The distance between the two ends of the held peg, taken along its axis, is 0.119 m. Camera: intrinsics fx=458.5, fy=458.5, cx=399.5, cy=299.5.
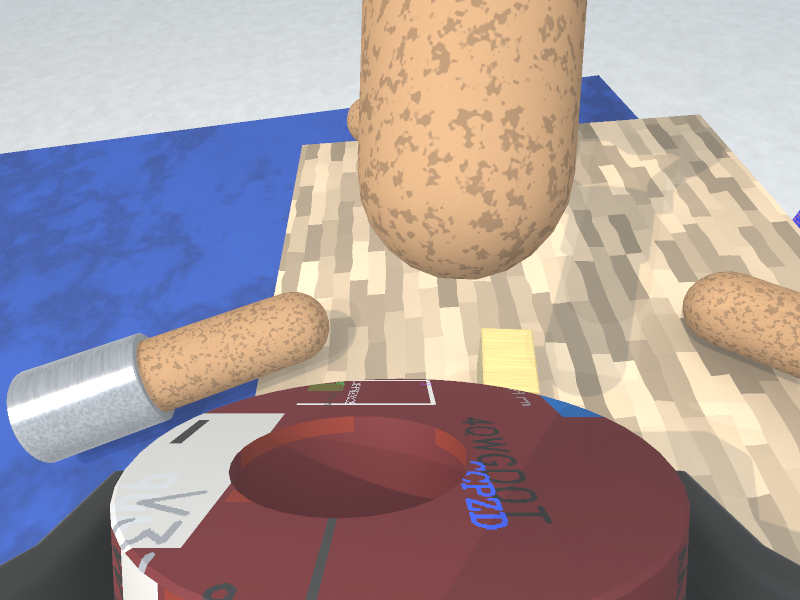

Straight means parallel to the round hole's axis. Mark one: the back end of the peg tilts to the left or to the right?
right
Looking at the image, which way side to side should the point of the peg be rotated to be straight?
Right
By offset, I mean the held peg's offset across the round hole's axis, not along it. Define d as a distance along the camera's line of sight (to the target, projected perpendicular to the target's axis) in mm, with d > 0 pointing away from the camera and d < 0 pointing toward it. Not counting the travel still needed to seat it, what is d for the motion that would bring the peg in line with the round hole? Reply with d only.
-3.8
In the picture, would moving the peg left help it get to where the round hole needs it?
Yes
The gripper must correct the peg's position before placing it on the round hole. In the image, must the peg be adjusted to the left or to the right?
To the left
